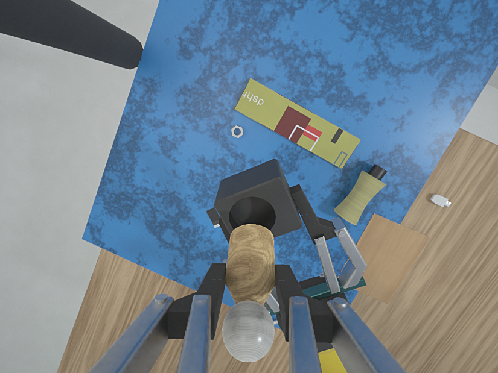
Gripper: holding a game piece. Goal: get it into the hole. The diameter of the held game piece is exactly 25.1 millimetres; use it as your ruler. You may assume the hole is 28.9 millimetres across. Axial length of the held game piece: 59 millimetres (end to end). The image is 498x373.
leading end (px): (251,237)
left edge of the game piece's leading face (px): (231,237)
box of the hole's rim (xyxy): [228, 196, 275, 237]
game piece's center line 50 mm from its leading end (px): (248,334)
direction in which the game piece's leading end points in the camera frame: [0.05, -0.60, 0.80]
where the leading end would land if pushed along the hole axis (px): (252,225)

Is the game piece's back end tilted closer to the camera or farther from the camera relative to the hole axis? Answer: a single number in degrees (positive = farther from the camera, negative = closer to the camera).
16

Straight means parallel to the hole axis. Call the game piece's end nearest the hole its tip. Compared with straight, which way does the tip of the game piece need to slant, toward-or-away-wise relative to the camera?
Away from the camera

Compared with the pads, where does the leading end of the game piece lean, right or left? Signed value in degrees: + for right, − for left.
1

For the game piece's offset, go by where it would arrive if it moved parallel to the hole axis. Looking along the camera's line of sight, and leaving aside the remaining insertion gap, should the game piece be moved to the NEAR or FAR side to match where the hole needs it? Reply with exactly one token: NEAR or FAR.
NEAR

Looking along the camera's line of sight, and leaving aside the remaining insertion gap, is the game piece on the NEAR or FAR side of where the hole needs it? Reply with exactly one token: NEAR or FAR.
FAR

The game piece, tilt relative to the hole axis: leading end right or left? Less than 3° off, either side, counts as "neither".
neither
